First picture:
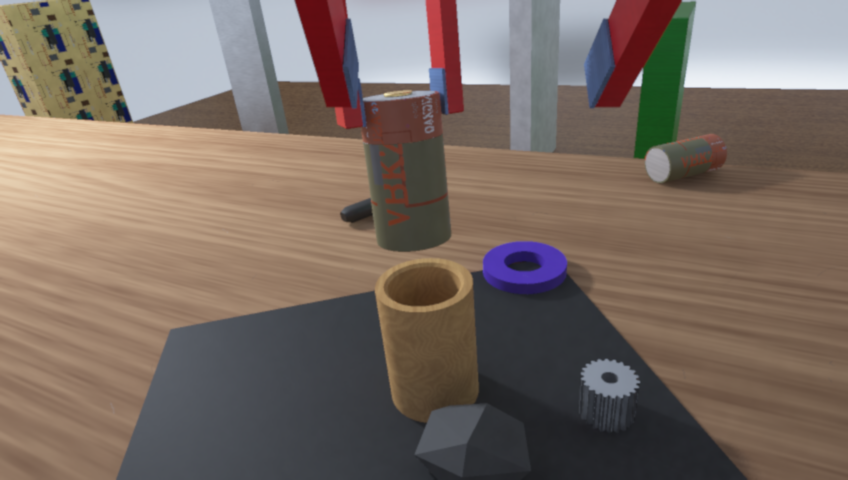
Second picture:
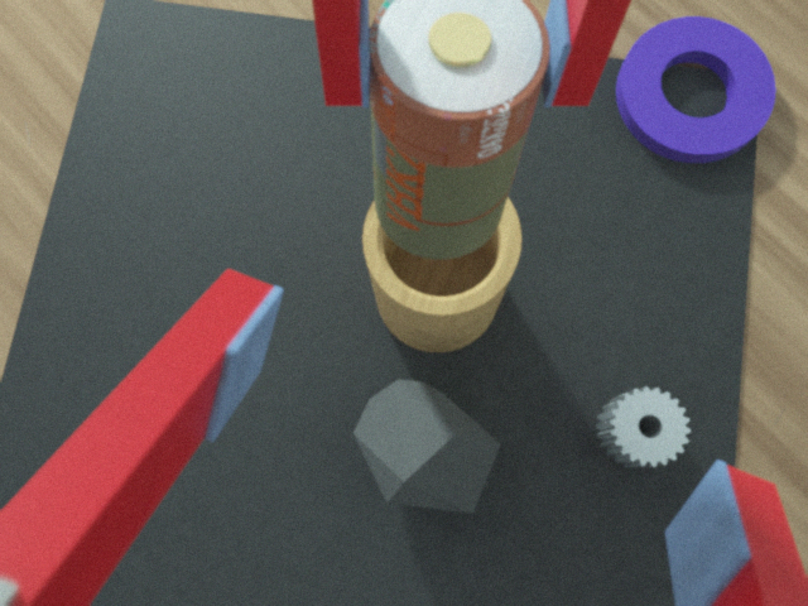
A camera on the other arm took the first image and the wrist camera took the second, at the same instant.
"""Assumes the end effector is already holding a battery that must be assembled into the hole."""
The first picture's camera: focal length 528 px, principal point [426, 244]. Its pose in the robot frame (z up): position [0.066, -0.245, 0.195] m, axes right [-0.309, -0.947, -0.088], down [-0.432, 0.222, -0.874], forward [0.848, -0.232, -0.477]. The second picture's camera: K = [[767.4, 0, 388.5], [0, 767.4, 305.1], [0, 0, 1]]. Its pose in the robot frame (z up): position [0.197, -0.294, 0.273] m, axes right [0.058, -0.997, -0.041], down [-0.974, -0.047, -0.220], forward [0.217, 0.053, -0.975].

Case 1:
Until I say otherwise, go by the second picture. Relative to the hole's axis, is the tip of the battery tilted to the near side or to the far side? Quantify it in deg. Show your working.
Tip at [438, 201]
50 mm back along its center line: [454, 79]
If it were straight, that would be at [444, 109]
The difference has a component of 31.6 px to the far side
At about 4.74 px/mm, that's 31.6 / 4.74 = 6.7 mm
Its back end leans asin(6.7 / 50) = 8° that way, so its tip points to the near side
Answer: 8° to the near side
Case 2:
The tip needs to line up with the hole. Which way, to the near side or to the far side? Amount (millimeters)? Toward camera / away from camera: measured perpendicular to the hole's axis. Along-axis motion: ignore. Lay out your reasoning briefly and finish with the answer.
The second picture: tip at [438, 201], hole at [441, 237]
The first picture: tip at [414, 238], hole at [423, 283]
Let g be the gap along the axis, d the offset away from the second picture's camera, and s the offset to the right in the second picture
s ≈ -1.5 mm
In the second picture it looks 9.2 mm out along the axis: 0.31 g + 0.95 d + 0.01 s = 9.2
In the first picture it looks 19.9 mm out along the axis: 0.84 g + 0.53 d + 0.12 s = 19.9
Solving: g = 22.4 mm, d = 2.4 mm
Answer: 2.4 mm to the near side
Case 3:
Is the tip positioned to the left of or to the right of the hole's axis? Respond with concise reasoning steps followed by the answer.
Tip at [438, 201], hole at [441, 237]
Gap along the axis ≈ 22.3 mm
Pushed straight in, it lands at [437, 228]
Its miss has a component of 5.2 px left
Scale that way ≈ 3.53 px/mm
Offset = 5.2 / 3.53 = 1.5 mm
Answer: left
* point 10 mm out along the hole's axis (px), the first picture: [421, 264]
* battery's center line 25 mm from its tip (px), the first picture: [408, 183]
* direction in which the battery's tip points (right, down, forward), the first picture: [0.10, 0.93, 0.35]
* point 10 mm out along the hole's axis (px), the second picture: [442, 226]
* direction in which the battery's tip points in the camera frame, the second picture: [0.00, 0.35, 0.94]
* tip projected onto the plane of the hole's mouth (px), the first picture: [419, 281]
